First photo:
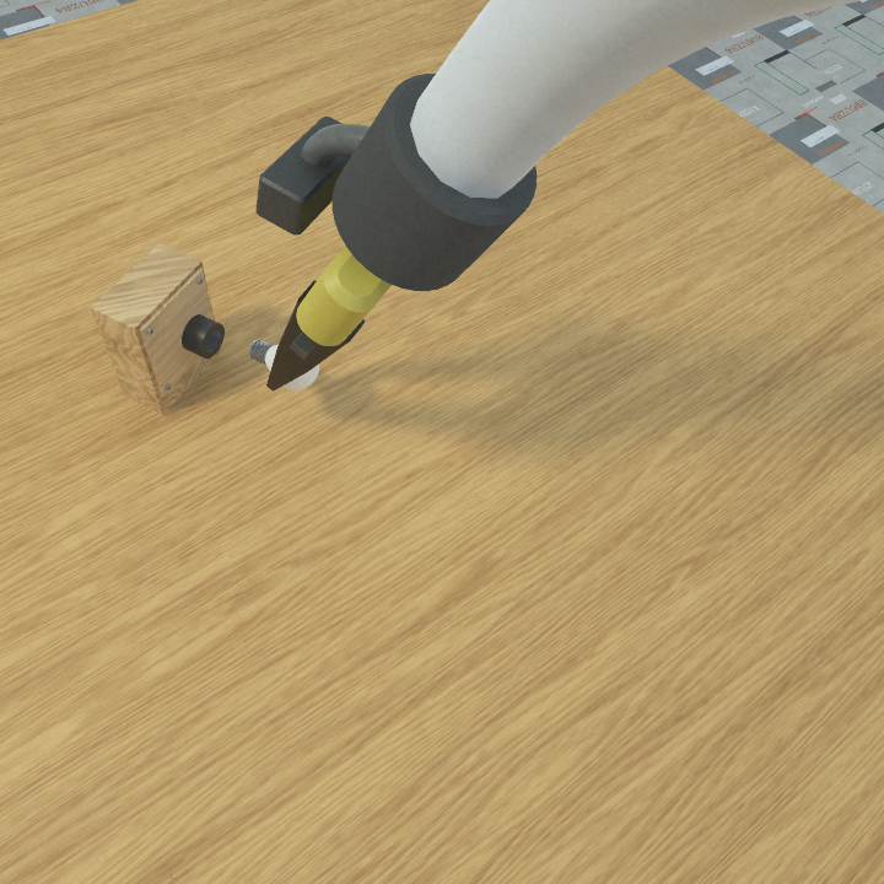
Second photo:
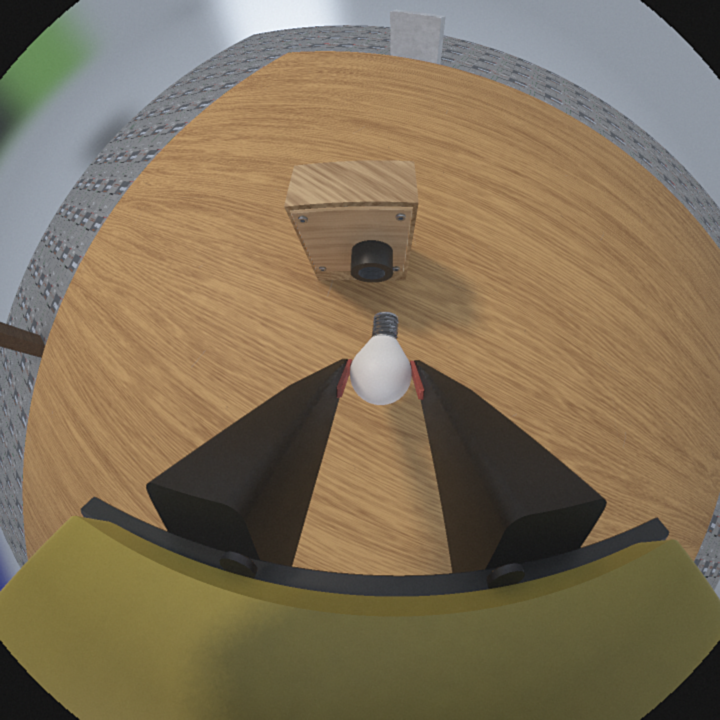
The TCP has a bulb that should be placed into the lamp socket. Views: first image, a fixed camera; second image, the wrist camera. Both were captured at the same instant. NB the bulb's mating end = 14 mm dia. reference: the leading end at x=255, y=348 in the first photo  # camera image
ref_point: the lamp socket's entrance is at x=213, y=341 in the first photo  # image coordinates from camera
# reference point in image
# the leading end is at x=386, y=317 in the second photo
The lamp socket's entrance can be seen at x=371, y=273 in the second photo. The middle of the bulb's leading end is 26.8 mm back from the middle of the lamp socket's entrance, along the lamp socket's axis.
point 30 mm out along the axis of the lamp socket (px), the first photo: x=252, y=359
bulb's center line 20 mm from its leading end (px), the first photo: x=279, y=359
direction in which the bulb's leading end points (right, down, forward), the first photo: [-0.85, -0.37, 0.38]
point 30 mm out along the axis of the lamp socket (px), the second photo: x=370, y=322
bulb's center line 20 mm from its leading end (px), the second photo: x=383, y=351
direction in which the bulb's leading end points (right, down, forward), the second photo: [0.12, -0.93, 0.33]
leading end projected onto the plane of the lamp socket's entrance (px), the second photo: x=386, y=273
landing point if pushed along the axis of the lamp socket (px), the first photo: x=220, y=332

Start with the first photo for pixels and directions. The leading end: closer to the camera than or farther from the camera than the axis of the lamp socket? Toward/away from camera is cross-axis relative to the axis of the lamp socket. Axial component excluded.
farther

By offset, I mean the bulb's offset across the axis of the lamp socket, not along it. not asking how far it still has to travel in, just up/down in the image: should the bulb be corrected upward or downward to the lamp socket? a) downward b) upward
a

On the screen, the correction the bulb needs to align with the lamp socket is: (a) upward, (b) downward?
(b) downward

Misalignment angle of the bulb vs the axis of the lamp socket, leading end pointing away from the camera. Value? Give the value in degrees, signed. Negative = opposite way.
10.3

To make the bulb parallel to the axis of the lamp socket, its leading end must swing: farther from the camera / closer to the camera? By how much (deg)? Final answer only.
10.3 degrees closer

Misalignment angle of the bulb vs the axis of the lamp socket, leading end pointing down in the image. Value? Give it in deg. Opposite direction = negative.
1.5

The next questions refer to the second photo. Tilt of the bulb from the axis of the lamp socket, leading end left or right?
right
